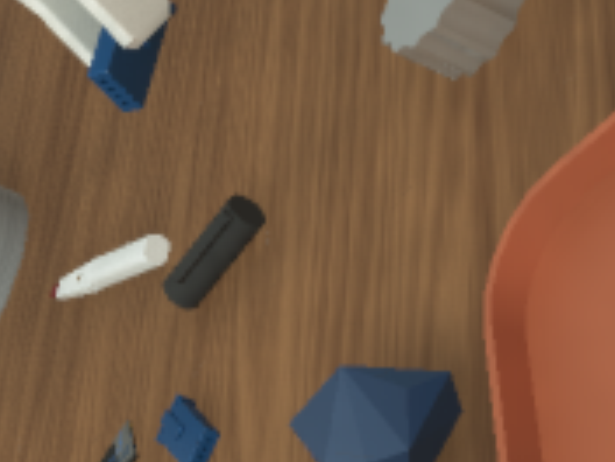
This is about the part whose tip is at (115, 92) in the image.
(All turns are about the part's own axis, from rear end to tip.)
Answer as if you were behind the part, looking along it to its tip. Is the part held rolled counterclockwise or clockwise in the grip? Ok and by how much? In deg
27° counterclockwise
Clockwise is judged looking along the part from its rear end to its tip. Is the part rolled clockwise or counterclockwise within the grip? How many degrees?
27° counterclockwise
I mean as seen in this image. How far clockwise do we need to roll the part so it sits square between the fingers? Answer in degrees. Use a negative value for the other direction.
-27
